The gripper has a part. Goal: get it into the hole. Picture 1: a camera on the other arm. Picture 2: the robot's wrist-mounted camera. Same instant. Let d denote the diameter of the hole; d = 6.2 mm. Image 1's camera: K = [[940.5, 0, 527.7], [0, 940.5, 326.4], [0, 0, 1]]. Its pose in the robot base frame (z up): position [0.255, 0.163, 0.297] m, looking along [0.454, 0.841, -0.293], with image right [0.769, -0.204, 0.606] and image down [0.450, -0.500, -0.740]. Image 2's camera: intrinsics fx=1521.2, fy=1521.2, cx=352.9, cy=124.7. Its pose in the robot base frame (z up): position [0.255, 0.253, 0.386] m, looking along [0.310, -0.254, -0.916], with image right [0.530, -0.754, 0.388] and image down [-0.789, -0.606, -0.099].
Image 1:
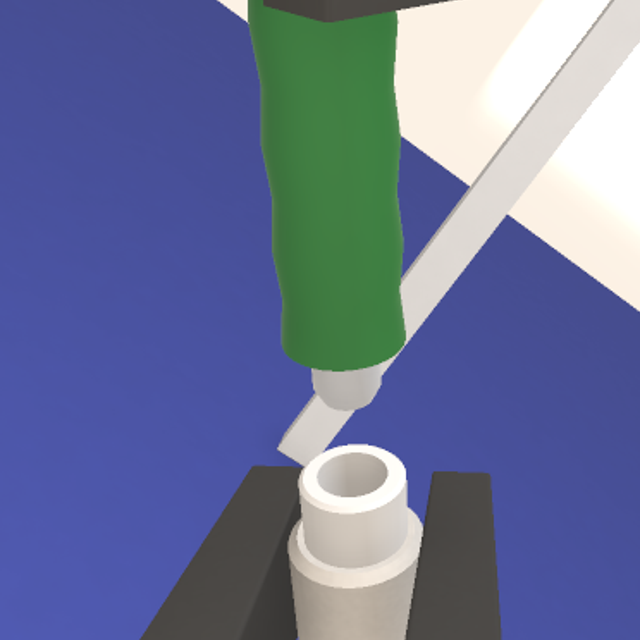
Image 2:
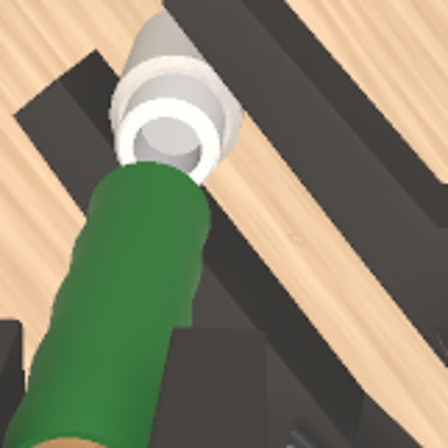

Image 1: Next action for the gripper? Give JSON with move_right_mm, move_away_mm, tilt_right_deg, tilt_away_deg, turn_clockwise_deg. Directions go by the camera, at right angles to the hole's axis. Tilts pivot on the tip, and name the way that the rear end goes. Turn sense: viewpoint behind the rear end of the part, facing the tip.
{"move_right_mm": -0.1, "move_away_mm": 0.0, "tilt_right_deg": 0, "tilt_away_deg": 0, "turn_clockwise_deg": 0}
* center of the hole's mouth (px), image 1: x=352, y=474
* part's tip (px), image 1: x=348, y=396
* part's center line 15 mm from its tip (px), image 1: x=337, y=234
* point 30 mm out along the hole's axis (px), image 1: x=331, y=151
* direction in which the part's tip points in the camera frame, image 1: [-0.04, 0.86, 0.50]
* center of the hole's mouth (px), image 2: x=167, y=148
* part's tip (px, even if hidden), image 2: x=157, y=187
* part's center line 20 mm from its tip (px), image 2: x=126, y=302
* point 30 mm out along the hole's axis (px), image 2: x=122, y=313
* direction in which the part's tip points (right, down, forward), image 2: [-0.01, -0.38, 0.92]
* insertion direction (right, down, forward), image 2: [-0.01, -0.38, 0.92]
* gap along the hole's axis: 8.4 mm
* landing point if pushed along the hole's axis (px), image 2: x=168, y=148
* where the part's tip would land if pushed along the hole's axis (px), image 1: x=353, y=474
